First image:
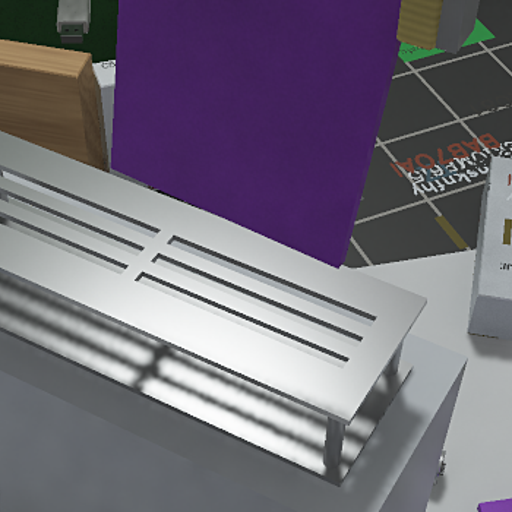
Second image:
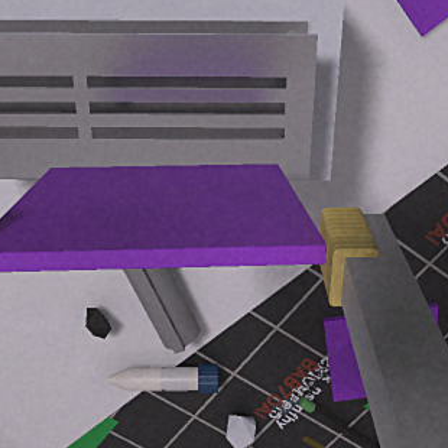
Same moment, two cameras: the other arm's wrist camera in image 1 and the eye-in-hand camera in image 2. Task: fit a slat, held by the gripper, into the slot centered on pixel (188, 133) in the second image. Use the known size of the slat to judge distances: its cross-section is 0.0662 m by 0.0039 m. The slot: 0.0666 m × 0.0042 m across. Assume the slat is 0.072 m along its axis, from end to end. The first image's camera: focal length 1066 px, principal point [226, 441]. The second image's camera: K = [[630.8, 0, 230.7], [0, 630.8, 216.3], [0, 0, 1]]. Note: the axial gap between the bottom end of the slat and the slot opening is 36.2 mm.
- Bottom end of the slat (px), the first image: [224, 214]
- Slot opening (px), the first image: [238, 318]
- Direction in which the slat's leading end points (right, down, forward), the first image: [-0.12, 0.66, 0.74]
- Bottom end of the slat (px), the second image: [165, 171]
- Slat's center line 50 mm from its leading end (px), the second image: [156, 223]
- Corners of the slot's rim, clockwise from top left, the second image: [91, 127], [284, 127], [284, 139], [92, 138]
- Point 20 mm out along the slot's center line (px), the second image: [184, 153]
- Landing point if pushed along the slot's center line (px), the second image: [175, 133]
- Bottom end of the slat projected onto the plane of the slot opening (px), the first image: [224, 312]
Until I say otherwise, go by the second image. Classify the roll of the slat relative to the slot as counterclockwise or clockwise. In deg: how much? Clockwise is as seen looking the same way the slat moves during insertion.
Counterclockwise, 0.3°
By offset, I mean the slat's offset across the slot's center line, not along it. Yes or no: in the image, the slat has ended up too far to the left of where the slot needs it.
Yes
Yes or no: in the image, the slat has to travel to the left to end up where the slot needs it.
No
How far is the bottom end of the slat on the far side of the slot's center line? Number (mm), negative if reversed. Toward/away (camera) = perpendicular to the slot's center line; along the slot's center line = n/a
1
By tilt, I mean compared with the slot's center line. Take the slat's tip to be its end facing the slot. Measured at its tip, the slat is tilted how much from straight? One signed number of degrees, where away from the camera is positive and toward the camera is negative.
+9.0°
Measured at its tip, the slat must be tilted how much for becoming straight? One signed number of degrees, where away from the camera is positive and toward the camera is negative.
-9.0°
